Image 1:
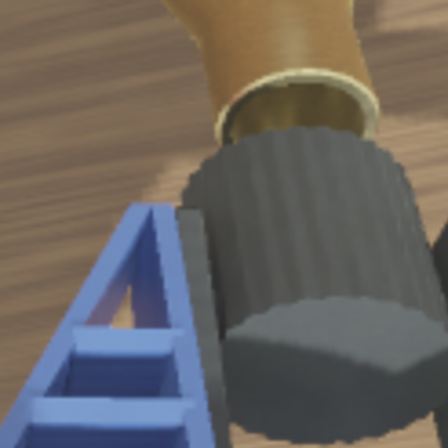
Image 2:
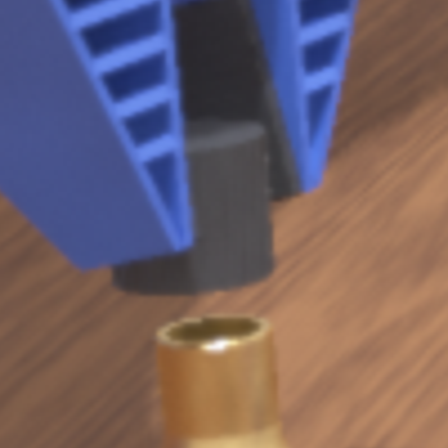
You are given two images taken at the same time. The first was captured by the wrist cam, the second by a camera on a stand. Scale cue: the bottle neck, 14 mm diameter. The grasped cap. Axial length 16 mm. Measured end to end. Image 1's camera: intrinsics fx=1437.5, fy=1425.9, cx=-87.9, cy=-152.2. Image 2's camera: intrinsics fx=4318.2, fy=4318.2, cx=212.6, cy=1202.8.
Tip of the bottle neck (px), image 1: [298, 128]
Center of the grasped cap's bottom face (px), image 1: [294, 204]
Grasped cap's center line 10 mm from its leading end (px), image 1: [314, 303]
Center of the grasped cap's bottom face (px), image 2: [193, 276]
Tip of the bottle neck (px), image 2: [213, 329]
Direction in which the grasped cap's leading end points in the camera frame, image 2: [0.08, 0.91, 0.42]
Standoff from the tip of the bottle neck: 5.9 mm
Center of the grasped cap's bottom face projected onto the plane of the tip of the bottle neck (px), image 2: [198, 325]
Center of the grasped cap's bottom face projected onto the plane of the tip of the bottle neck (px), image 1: [281, 151]

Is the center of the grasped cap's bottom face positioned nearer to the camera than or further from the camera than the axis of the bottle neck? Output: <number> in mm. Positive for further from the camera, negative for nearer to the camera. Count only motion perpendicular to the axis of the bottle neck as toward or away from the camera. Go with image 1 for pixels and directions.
+2.5

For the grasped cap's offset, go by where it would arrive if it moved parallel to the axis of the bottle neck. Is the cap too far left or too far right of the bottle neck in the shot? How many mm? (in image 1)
Left, 1.9 mm

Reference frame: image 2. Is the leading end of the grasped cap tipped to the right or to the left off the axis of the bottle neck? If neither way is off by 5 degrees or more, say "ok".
ok

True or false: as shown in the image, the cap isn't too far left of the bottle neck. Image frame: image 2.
False
